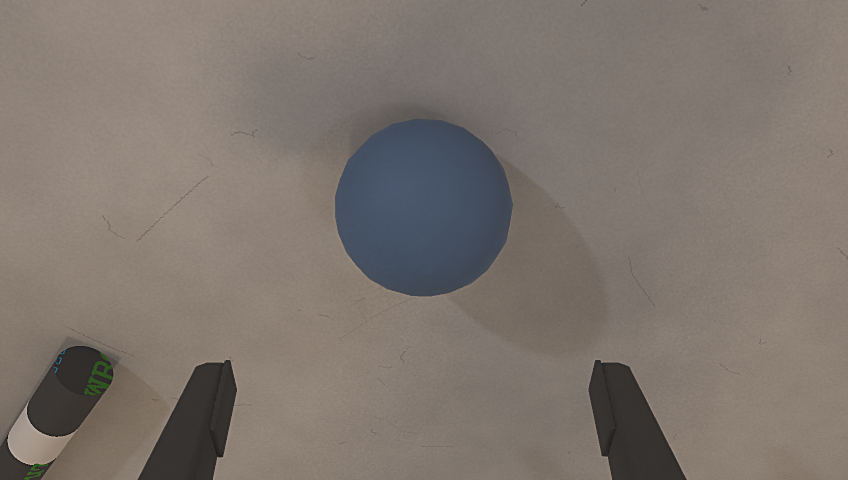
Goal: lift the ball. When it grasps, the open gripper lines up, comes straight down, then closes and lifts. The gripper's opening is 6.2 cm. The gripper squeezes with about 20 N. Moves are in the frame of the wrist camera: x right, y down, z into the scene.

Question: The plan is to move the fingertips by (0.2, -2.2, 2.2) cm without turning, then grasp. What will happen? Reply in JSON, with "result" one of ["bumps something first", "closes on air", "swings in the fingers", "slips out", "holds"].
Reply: {"result": "slips out"}

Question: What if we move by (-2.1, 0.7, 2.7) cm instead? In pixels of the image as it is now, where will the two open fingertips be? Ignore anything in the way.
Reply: (163, 385) and (462, 385)

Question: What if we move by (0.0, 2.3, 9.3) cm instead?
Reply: (310, 400) and (524, 400)

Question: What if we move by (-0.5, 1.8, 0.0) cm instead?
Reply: (206, 476) and (564, 476)

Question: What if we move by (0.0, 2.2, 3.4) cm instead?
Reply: (271, 451) and (558, 450)

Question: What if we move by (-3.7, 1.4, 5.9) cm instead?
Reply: (141, 391) and (391, 390)

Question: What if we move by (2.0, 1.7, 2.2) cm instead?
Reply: (359, 439) and (666, 439)
